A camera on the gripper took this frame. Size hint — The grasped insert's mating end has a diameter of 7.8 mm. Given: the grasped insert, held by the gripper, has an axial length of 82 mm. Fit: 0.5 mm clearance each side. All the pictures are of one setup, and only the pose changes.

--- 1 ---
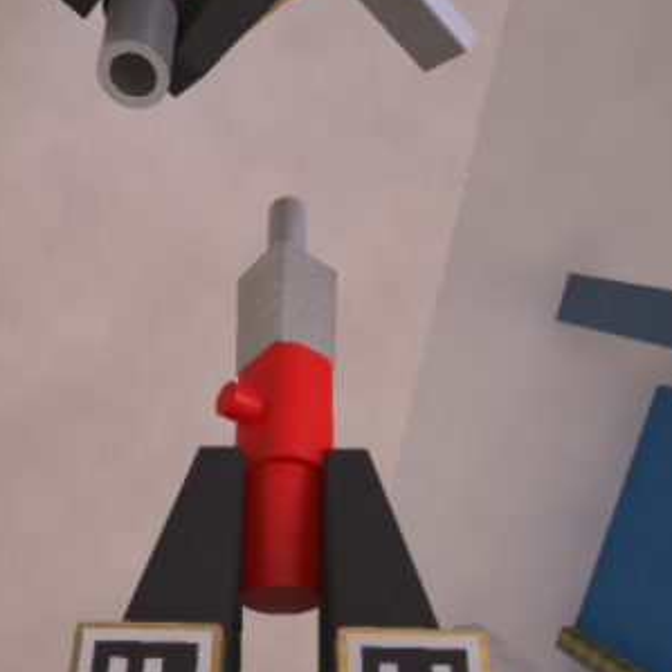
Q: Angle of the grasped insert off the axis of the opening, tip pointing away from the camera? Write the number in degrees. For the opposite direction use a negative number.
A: 0

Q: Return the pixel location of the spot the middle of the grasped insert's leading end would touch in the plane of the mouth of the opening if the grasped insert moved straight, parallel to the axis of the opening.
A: [288, 162]

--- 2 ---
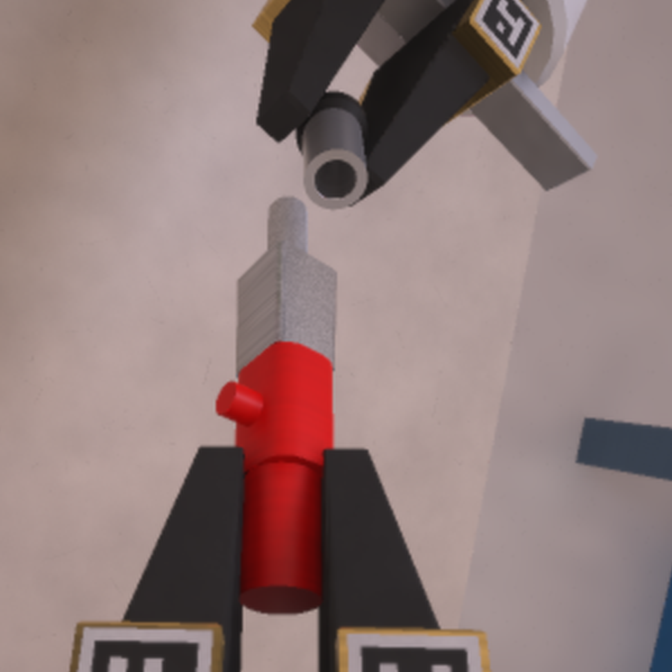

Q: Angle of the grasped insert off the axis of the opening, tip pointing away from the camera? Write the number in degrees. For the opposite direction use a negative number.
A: -11

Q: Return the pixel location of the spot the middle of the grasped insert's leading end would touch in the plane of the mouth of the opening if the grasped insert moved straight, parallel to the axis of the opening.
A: [287, 172]

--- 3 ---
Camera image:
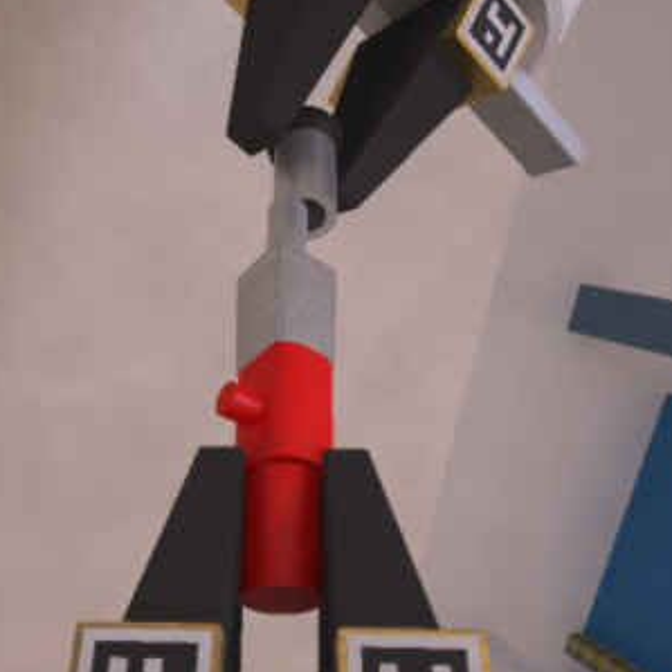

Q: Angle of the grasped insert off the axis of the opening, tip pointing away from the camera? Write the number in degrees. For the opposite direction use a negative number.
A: 0

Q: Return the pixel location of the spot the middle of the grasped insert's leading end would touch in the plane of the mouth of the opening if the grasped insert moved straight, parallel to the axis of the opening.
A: [287, 195]

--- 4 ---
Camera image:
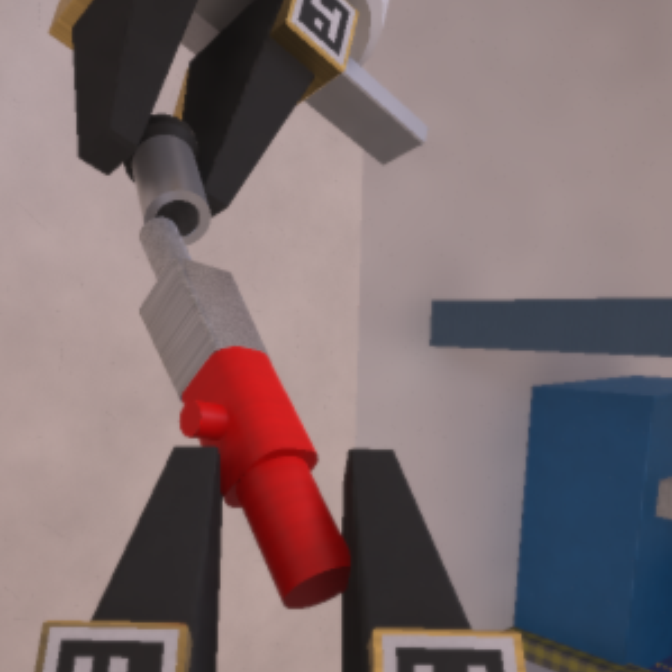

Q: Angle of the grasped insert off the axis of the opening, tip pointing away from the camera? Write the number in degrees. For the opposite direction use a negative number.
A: -3

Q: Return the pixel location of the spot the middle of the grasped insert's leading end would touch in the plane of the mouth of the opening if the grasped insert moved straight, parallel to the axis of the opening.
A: [155, 224]

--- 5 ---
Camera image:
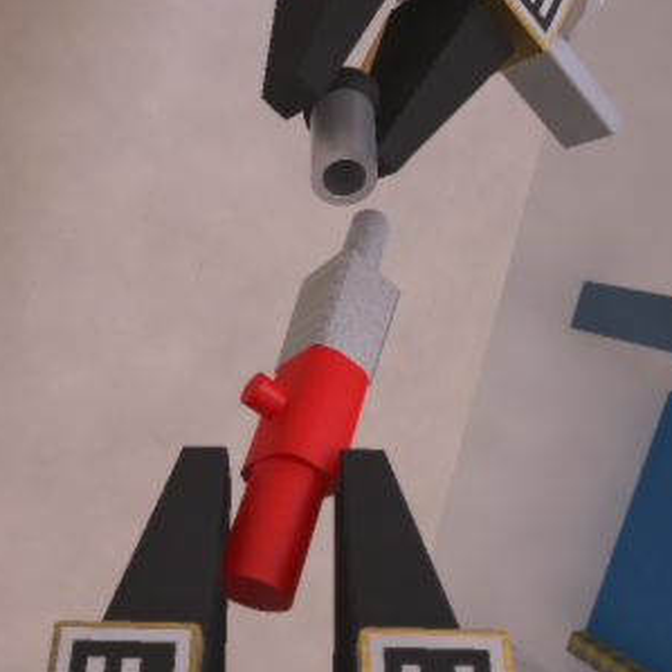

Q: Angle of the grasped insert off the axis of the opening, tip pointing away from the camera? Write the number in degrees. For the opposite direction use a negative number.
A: 3

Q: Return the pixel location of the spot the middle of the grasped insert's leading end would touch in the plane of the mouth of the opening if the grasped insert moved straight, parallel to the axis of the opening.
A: [369, 188]

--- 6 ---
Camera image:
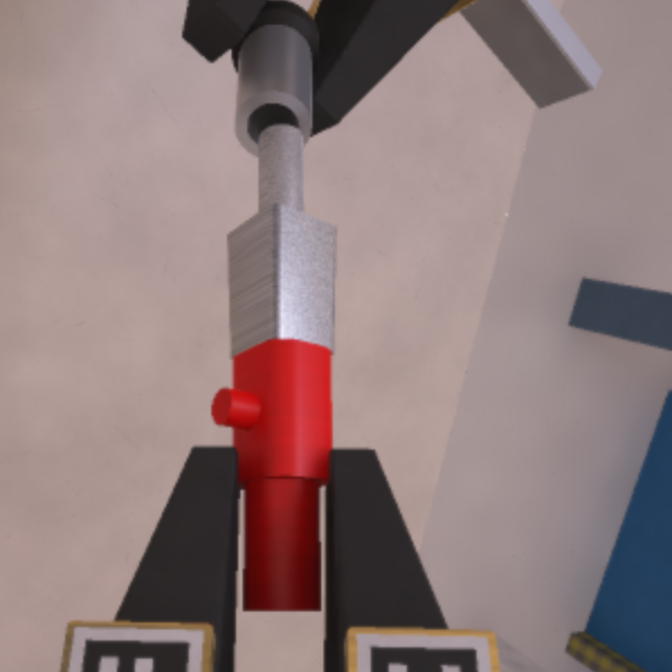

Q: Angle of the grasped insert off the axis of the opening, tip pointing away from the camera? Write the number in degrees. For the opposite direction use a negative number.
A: -19

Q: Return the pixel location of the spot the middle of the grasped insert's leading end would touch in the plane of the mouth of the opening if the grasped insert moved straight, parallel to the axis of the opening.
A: [281, 132]

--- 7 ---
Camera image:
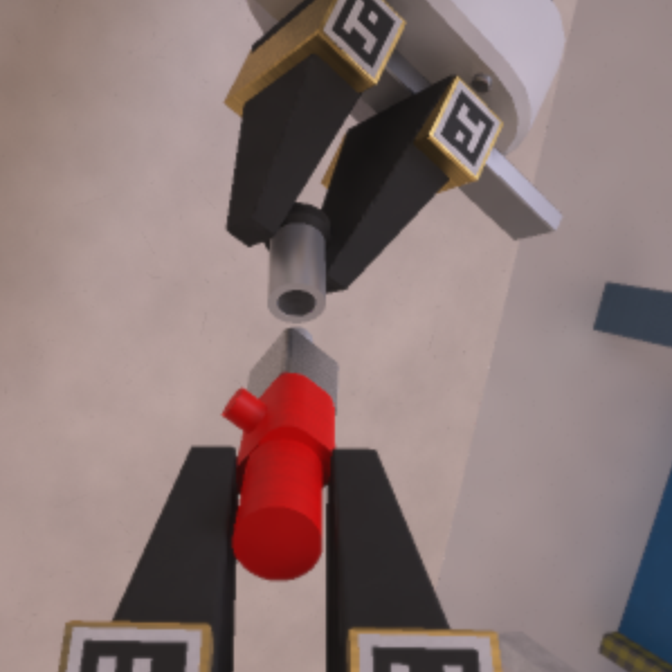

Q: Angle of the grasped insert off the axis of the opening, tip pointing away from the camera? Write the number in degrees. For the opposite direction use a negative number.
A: 31

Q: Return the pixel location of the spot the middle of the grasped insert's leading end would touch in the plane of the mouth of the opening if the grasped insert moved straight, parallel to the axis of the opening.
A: [296, 309]
